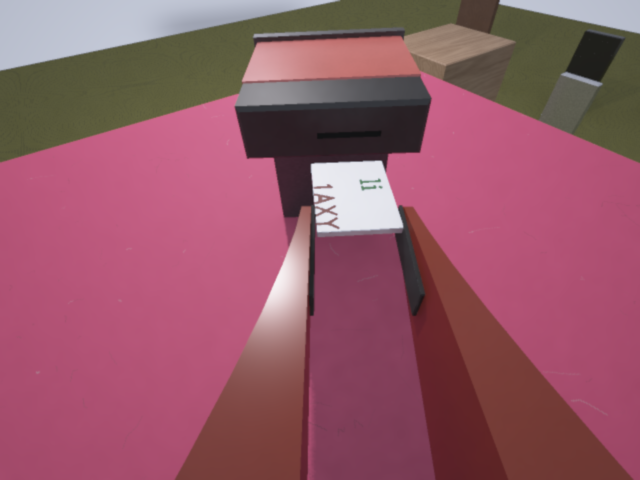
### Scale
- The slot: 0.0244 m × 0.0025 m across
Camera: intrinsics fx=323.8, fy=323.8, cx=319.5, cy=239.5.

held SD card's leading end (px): x=346, y=164
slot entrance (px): x=349, y=134
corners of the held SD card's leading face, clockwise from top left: x=311, y=163, x=381, y=160, x=380, y=165, x=311, y=168
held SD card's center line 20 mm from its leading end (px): x=354, y=203
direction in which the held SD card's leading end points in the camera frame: [-0.07, -0.75, 0.66]
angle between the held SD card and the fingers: 4.1 deg
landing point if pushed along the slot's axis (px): x=343, y=136
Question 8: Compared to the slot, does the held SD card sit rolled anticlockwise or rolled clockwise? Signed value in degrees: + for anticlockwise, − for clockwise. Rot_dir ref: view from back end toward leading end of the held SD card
-2.3
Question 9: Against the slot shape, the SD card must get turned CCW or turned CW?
CCW
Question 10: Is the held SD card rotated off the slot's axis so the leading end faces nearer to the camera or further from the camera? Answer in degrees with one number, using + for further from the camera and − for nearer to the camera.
-1.4
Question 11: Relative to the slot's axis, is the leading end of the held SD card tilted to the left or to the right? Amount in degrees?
3.9 deg left
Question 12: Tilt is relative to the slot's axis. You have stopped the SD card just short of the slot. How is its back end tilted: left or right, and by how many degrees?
Right, 3.9°
